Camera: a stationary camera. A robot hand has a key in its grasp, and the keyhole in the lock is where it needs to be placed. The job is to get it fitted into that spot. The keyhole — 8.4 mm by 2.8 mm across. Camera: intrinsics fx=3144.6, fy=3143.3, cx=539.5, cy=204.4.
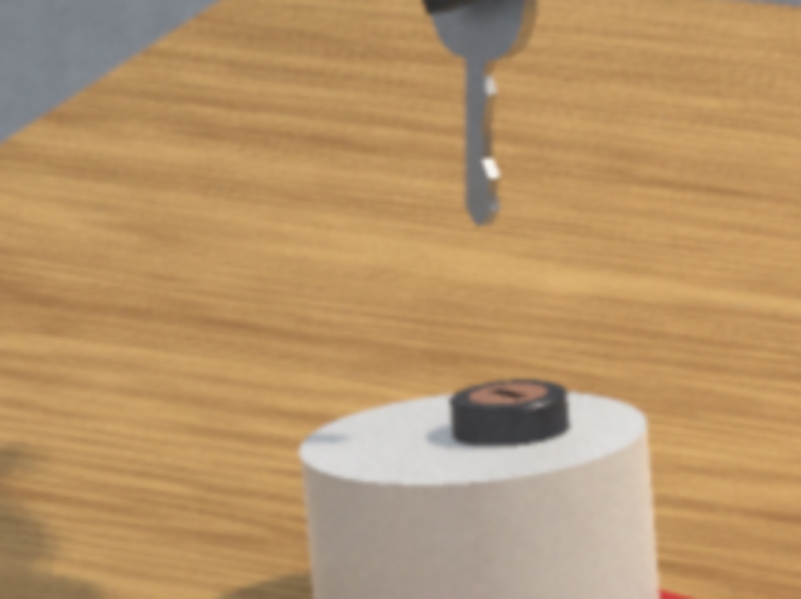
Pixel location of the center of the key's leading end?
(483, 224)

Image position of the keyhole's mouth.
(508, 393)

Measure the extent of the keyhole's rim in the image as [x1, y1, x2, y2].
[486, 388, 529, 399]

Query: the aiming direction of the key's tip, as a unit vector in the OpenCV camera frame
[0.00, 0.99, 0.13]

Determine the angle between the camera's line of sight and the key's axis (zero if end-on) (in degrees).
82.1°

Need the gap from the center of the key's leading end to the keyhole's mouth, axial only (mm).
30 mm

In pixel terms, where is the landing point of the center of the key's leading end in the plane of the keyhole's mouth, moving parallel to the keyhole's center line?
(496, 391)

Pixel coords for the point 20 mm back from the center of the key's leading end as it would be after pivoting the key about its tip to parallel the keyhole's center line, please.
(473, 112)

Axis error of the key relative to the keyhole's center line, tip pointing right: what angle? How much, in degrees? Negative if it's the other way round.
-4.4

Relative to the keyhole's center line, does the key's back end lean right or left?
Right

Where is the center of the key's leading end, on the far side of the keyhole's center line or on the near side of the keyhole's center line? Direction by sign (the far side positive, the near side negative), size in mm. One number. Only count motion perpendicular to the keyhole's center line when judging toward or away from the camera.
3

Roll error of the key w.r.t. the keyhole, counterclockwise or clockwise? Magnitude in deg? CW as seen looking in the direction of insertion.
Unclear from this view: somewhere between 22.0° clockwise and 10.0° counterclockwise. A closer look or another angle would help.

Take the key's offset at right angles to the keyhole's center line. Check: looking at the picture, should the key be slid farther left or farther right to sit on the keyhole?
Farther right

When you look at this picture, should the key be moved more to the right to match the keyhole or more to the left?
right

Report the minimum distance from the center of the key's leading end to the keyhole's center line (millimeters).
3 mm
